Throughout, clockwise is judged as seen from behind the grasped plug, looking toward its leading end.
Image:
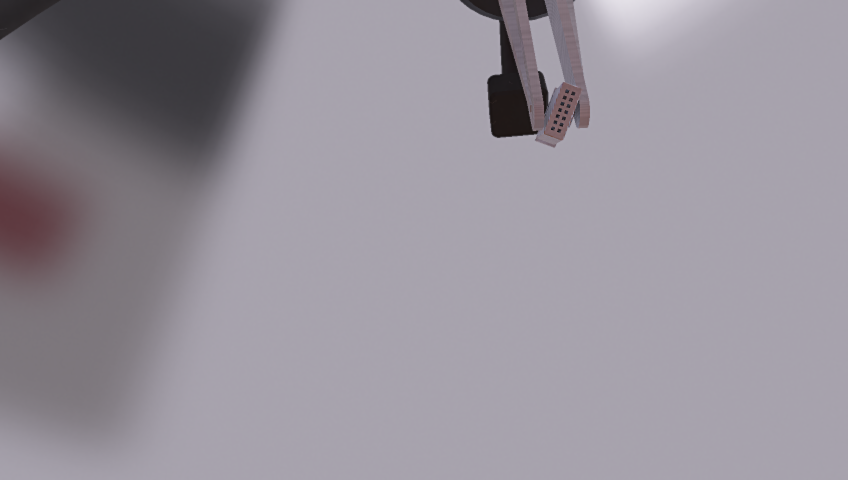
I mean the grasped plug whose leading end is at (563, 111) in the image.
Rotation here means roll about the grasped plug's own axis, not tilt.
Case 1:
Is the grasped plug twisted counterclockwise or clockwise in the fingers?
counterclockwise
